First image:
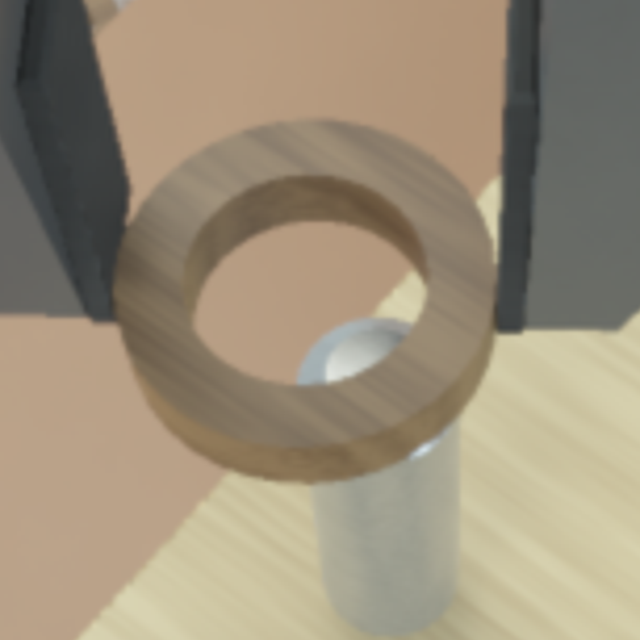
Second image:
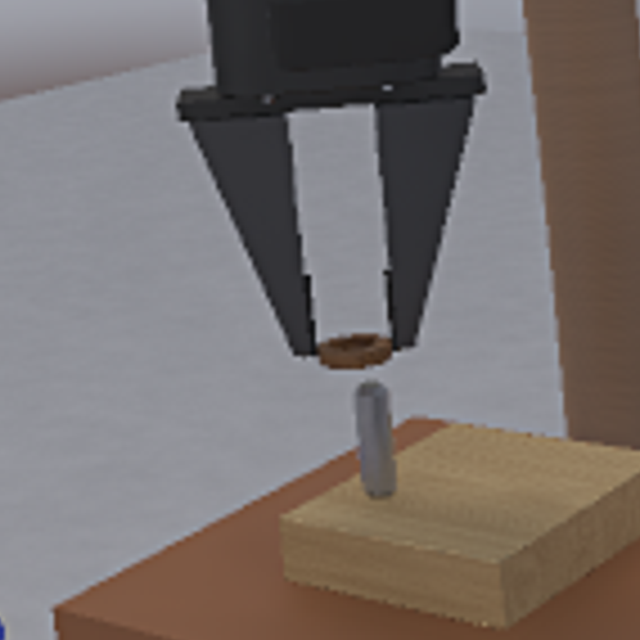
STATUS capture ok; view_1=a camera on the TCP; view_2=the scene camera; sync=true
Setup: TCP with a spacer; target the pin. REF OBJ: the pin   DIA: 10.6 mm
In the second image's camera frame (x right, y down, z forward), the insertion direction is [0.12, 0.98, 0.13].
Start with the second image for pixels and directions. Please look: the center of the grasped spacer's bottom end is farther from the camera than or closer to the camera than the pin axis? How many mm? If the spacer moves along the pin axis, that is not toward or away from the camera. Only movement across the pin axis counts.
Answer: Closer, 0.9 mm
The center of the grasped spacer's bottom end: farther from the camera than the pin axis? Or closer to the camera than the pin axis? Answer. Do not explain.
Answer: Closer
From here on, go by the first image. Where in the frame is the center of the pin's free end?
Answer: (377, 374)
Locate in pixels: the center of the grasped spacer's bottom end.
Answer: (312, 321)
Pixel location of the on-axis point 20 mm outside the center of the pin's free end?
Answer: (366, 198)
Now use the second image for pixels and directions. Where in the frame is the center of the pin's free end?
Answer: (370, 384)
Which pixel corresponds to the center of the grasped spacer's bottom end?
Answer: (355, 359)
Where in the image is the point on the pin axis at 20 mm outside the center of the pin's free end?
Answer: (363, 319)
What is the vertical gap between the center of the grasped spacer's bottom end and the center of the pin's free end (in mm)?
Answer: 8.2 mm
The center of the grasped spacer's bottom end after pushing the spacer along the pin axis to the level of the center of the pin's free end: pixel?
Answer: (358, 386)
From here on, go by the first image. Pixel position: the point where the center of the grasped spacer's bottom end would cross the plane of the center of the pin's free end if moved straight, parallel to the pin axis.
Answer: (320, 386)
